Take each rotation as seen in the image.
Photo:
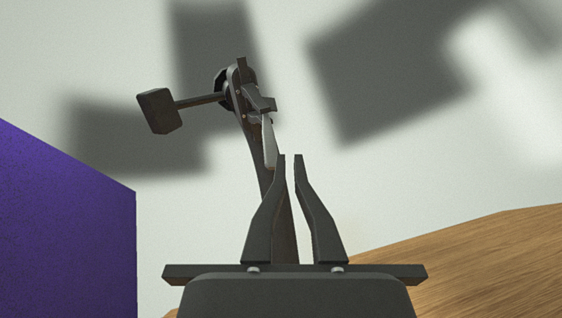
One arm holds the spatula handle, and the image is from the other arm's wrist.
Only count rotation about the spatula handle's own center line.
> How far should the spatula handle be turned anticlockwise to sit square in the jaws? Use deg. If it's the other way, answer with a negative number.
15
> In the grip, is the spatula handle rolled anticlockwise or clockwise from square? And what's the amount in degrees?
clockwise, 15°
